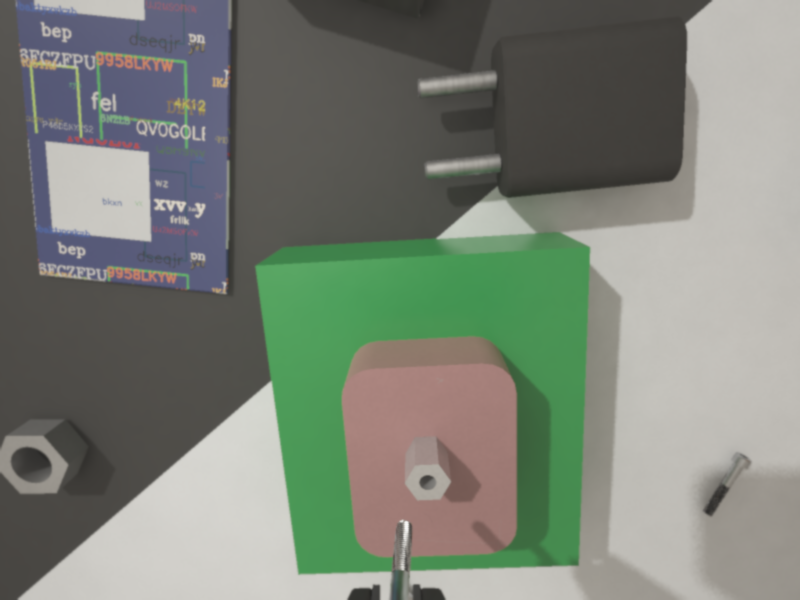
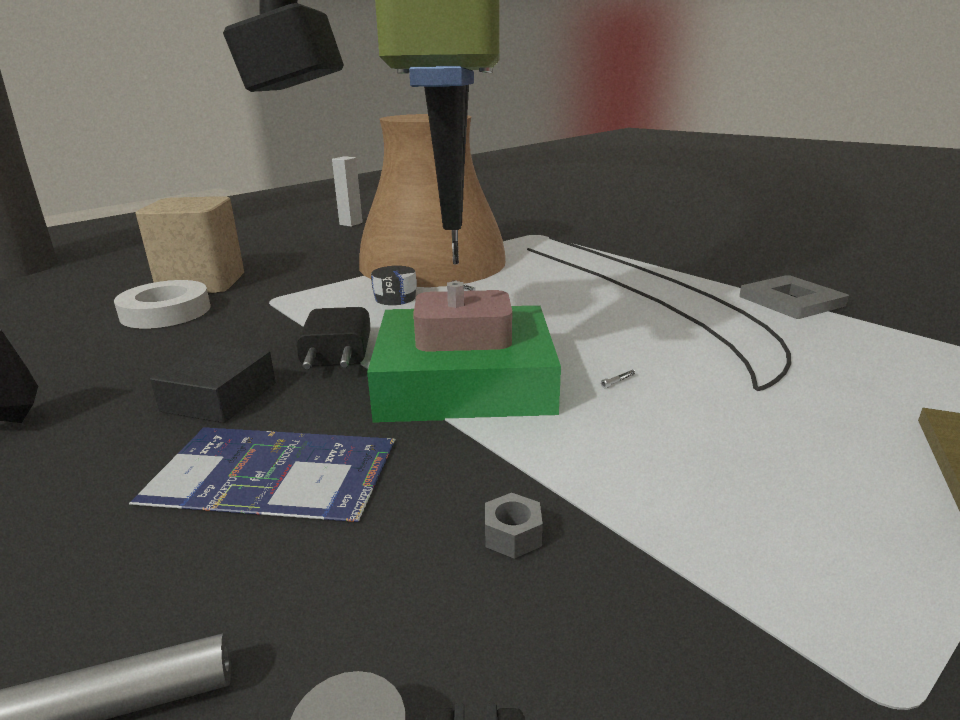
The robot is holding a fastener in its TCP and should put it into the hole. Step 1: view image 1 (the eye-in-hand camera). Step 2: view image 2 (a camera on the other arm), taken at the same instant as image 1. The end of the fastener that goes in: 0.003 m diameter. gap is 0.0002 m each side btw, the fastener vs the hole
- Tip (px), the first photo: [404, 526]
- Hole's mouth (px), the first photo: [427, 482]
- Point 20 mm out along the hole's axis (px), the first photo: [431, 559]
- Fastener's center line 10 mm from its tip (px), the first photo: [400, 570]
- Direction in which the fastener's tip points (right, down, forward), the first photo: [0.06, -0.26, 0.96]
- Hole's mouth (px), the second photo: [455, 284]
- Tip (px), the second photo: [455, 263]
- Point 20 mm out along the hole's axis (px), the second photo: [453, 243]
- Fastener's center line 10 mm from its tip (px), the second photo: [455, 242]
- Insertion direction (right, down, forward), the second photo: [0.02, 0.90, 0.44]
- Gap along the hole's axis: 11.6 mm
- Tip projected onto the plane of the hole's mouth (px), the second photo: [456, 287]
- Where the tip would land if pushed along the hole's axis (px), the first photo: [405, 486]
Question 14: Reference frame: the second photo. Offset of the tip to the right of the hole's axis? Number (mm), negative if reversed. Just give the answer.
0.6
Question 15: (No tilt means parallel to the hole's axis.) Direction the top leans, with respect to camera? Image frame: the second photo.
Toward the camera.
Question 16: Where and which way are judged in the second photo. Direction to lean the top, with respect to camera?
Away from the camera.
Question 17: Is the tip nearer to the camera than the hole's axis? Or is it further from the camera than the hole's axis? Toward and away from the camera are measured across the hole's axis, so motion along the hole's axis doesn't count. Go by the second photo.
Nearer
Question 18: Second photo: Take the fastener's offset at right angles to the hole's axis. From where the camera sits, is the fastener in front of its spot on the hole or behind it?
in front
